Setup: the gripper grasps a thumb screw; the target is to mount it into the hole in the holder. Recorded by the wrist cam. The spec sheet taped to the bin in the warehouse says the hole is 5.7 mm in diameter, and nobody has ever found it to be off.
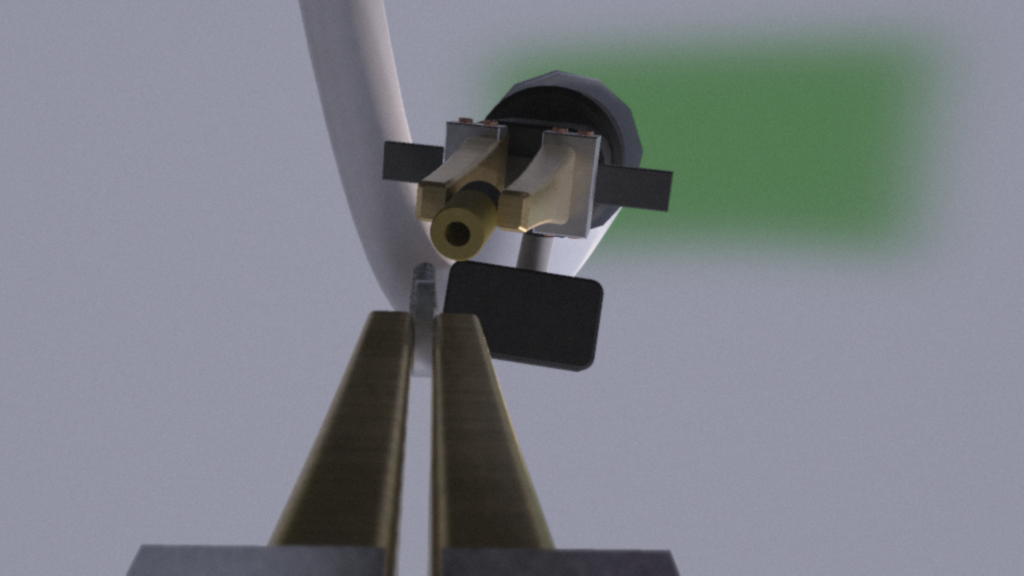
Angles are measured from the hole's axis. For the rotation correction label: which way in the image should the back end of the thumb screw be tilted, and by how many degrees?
Left, 14°

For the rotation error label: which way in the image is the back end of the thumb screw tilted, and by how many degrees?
Right, 14°
